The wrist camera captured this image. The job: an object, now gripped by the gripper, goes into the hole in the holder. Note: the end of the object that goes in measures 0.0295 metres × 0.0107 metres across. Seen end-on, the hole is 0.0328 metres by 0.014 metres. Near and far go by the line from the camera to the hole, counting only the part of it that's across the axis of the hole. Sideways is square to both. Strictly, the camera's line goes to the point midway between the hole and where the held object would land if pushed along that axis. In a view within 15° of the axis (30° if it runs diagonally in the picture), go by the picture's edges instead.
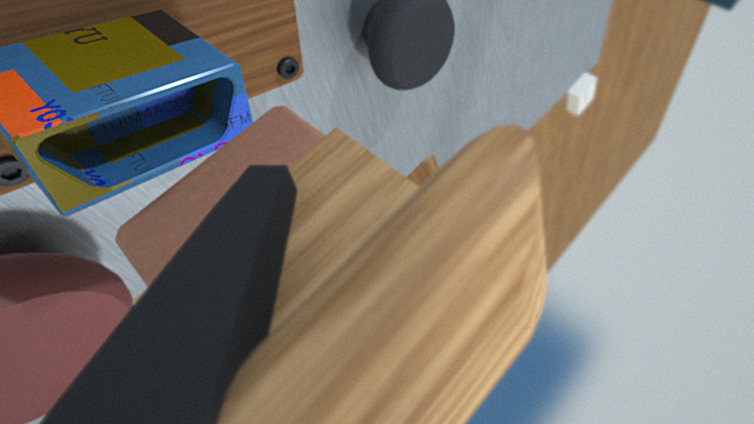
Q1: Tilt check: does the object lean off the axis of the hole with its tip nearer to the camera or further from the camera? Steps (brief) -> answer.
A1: Tip at (221, 182)
50 mm back along its center line: (451, 410)
If it were straight, that would be at (465, 403)
The difference has a component of 5.4 px nearer to the camera
At about 1.53 px/mm, that's 5.4 / 1.53 = 3.5 mm
Its rear end leans asin(3.5 / 50) = 4° that way, so its tip points further from the camera
=> further
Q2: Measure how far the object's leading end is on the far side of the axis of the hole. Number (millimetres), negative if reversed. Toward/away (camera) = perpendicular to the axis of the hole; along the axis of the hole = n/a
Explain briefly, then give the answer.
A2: Tip at (221, 182), hole at (157, 136)
Gap along the axis ≈ 25.7 mm
Pushed straight in, it lands at (141, 108)
Its miss has a component of 32.3 px nearer to the camera
Scale that way ≈ 5.06 px/mm
Offset = 32.3 / 5.06 = 6.4 mm
=> -6.4
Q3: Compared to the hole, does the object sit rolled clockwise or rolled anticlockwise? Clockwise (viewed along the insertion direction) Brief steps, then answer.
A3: Across its tip, its midline runs from (142, 246) to (291, 125)
Matched to the hole, that would run from (122, 226) to (300, 146)
So it's rolled about 20° anticlockwise
=> anticlockwise
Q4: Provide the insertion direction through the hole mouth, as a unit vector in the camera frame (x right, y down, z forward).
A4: [-0.77, -0.50, 0.39]
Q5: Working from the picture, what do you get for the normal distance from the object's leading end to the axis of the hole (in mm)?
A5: 6.6
